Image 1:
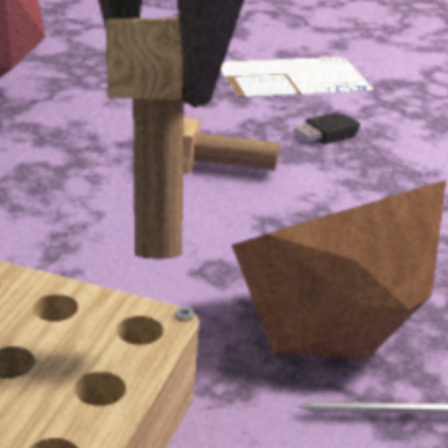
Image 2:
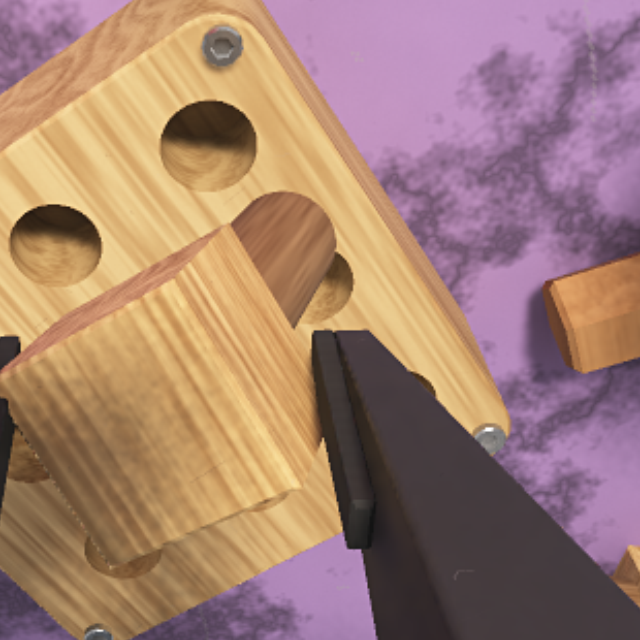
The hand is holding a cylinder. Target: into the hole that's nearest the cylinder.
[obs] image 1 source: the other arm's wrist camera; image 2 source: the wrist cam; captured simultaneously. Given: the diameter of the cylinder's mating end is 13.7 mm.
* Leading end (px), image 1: (158, 254)
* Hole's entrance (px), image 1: (139, 330)
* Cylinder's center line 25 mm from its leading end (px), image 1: (158, 163)
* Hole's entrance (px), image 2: (208, 147)
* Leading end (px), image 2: (284, 242)
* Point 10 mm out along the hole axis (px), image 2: (211, 173)
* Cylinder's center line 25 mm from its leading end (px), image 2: (238, 302)
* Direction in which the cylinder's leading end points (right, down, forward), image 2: [0.30, -0.37, 0.88]
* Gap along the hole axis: 33.2 mm
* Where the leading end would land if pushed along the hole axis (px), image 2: (263, 145)
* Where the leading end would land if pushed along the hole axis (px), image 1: (155, 344)
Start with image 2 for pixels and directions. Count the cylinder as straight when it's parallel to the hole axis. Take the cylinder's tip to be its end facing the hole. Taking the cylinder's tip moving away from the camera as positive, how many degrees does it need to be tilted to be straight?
-14°
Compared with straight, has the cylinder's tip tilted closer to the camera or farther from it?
Farther from the camera.
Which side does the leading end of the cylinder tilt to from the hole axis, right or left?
Right
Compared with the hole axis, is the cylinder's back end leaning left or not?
Yes
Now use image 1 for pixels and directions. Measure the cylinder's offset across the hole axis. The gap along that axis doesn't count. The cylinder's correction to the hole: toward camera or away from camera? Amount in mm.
Away from camera, 7.0 mm.
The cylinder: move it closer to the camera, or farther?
Farther
